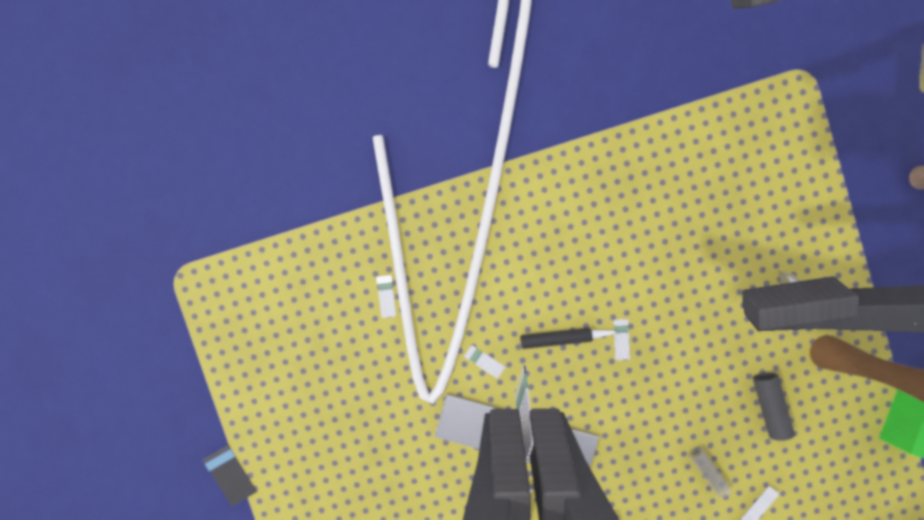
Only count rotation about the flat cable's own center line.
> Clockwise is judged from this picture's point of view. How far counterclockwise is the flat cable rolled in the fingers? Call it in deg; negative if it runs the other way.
-13
